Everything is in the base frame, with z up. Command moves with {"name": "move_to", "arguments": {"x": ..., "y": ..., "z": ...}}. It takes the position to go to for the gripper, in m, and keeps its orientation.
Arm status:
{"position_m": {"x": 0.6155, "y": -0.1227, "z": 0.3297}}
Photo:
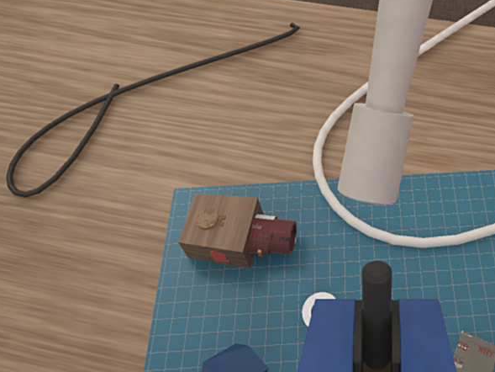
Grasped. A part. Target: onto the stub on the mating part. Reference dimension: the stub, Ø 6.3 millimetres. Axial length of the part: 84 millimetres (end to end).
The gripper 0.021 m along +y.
{"name": "move_to", "arguments": {"x": 0.6155, "y": -0.1017, "z": 0.3297}}
